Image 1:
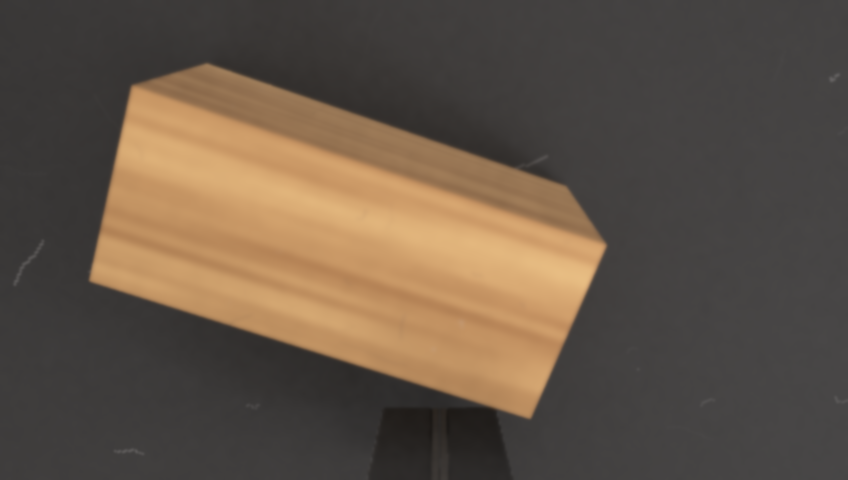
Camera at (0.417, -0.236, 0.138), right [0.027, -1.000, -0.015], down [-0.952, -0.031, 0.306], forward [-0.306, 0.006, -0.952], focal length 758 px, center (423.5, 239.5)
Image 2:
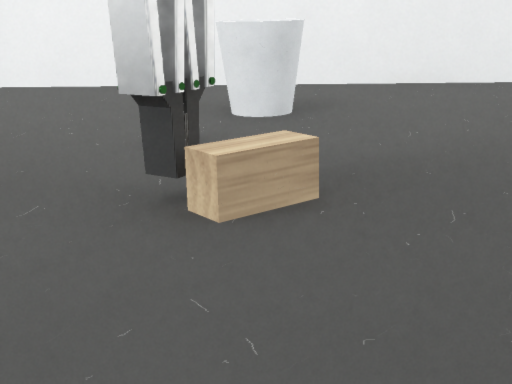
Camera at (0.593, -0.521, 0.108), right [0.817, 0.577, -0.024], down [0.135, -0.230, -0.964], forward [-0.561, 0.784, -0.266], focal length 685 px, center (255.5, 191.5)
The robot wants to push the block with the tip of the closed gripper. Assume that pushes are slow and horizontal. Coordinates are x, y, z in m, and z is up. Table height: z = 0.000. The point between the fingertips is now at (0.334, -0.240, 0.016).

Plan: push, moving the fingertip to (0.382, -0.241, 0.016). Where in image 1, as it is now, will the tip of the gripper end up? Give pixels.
(459, 213)

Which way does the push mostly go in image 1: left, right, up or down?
up

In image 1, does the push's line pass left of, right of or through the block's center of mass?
Right of it

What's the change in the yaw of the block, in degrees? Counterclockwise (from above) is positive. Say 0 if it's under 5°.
48
